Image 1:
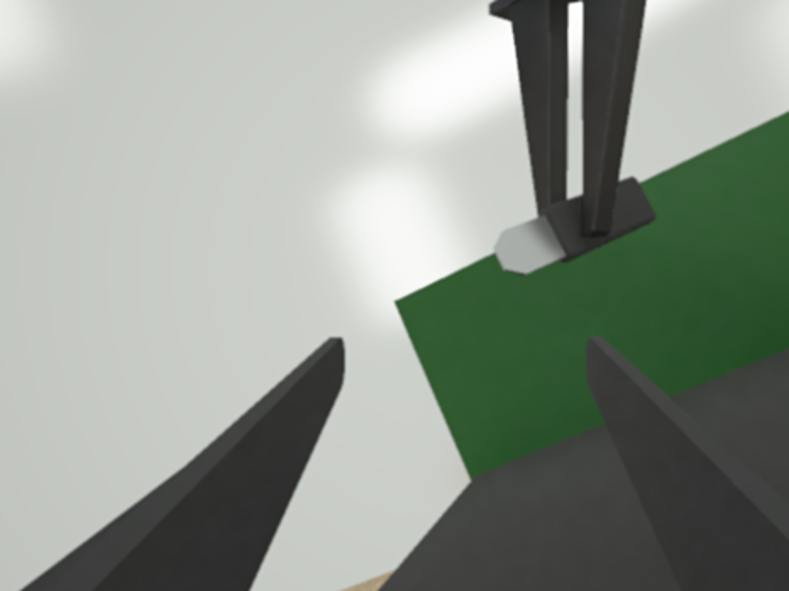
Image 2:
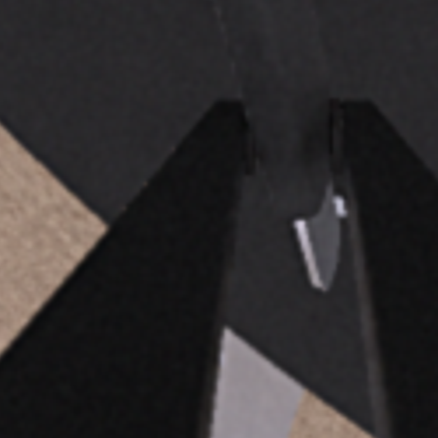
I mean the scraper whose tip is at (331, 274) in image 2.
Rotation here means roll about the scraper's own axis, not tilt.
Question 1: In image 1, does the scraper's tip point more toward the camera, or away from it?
toward
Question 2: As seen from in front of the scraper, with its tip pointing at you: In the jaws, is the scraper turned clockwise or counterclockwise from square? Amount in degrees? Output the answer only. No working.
counterclockwise, 16°
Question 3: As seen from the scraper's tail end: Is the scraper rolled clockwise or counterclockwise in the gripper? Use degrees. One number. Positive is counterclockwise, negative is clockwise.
-16
